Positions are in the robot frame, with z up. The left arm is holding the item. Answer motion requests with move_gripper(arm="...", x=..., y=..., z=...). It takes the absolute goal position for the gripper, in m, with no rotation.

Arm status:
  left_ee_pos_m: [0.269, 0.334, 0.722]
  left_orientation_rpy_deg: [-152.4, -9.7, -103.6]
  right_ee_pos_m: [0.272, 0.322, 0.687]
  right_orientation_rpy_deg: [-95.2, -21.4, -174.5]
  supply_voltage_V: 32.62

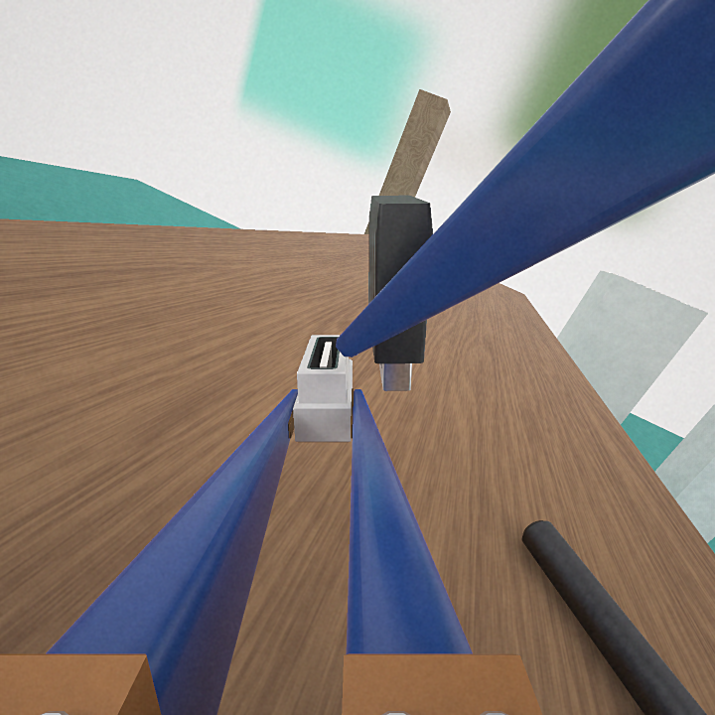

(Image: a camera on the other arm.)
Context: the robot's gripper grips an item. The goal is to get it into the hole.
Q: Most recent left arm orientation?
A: [-152.4, -9.7, -103.6]
